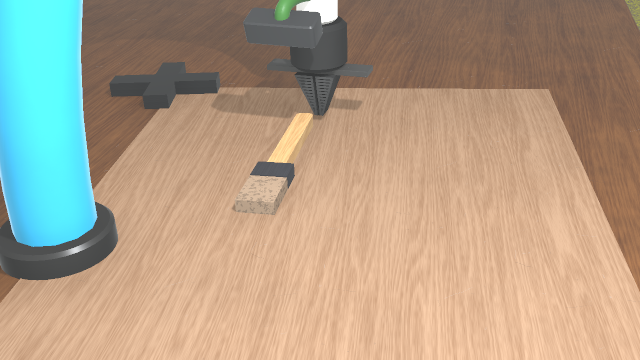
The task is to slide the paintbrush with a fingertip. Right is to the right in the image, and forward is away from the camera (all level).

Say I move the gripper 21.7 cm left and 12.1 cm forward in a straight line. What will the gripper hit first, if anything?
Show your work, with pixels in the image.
Path of the gripper's tip: (321, 112) to (144, 81)
Height above the table: 0.7 cm to 0.7 cm
After 15.8 cm, a finger hits the cross-shaped plastic block at (200, 80).
Answer: The cross-shaped plastic block
